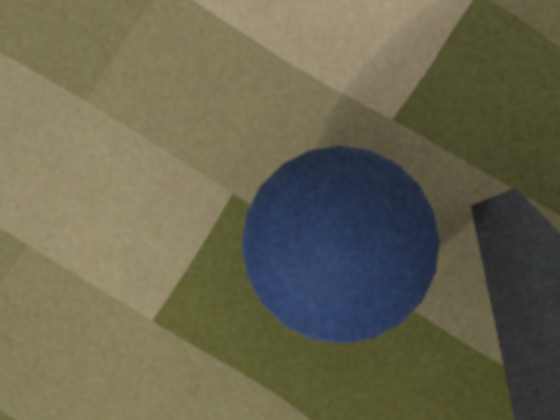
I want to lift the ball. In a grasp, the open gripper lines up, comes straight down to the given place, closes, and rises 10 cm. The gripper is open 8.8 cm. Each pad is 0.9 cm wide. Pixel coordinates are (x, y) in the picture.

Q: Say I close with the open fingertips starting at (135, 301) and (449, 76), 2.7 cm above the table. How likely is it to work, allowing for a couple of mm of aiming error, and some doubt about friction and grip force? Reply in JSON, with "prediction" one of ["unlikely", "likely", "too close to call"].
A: {"prediction": "too close to call"}
